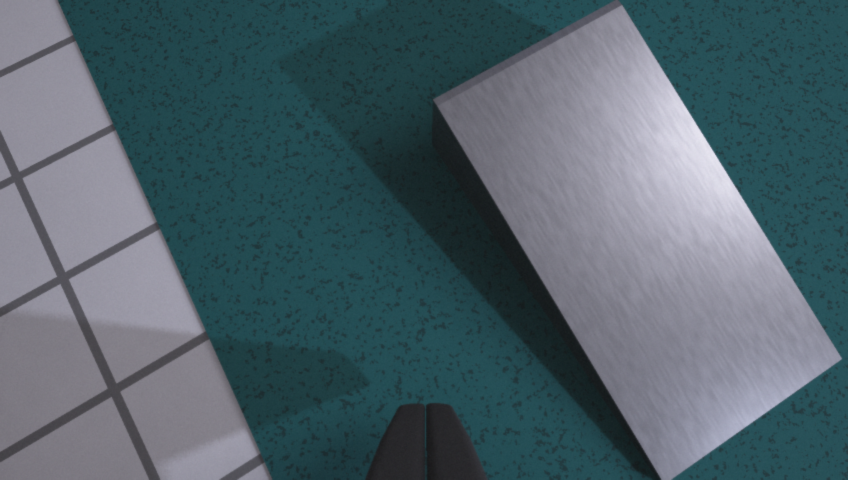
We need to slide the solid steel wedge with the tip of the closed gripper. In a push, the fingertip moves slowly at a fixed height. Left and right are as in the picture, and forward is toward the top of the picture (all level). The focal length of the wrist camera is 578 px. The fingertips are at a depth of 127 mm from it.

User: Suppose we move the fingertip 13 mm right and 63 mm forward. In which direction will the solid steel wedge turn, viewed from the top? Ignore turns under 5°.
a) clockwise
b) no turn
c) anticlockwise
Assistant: a

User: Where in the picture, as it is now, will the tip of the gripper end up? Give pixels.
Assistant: [476, 148]

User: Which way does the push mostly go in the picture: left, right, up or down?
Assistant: up
